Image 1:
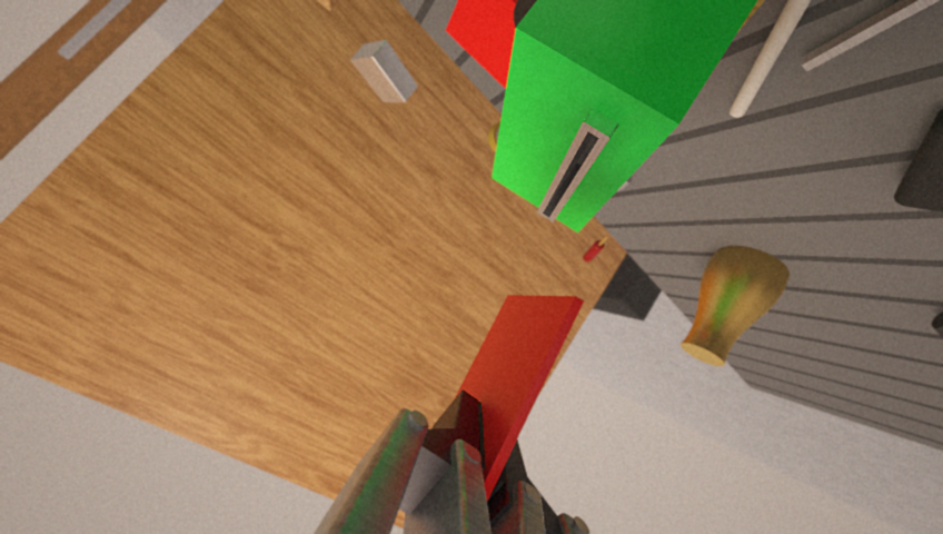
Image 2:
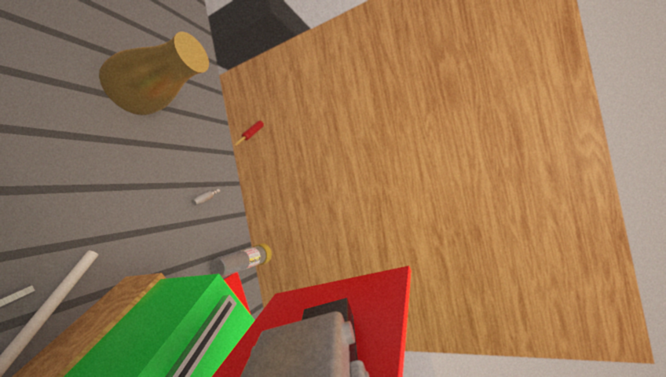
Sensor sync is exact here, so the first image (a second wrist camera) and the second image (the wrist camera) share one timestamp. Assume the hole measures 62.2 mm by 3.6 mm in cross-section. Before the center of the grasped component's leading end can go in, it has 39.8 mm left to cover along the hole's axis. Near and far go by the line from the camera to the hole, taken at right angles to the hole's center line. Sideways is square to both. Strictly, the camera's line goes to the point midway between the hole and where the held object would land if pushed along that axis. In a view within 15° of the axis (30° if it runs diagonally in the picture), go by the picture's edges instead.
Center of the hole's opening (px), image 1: [564, 184]
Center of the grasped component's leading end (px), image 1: [537, 296]
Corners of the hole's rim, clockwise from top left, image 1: [588, 131], [599, 138], [549, 217], [542, 213]
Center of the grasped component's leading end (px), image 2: [241, 342]
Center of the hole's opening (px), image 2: [196, 353]
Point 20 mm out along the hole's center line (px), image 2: [225, 356]
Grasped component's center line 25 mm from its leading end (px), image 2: [286, 336]
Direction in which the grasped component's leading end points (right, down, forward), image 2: [-0.86, 0.31, 0.40]
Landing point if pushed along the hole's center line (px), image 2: [179, 339]
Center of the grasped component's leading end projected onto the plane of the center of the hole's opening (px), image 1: [597, 204]

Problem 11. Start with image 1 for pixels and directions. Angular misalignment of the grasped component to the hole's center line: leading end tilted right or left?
Left

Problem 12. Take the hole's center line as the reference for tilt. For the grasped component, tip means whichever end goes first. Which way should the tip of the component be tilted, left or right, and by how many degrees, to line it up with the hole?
Right, 6 degrees

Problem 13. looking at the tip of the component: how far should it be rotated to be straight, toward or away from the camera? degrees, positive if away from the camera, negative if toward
+4°

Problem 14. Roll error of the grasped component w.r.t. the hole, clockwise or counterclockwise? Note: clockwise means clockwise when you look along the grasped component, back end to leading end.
Clockwise
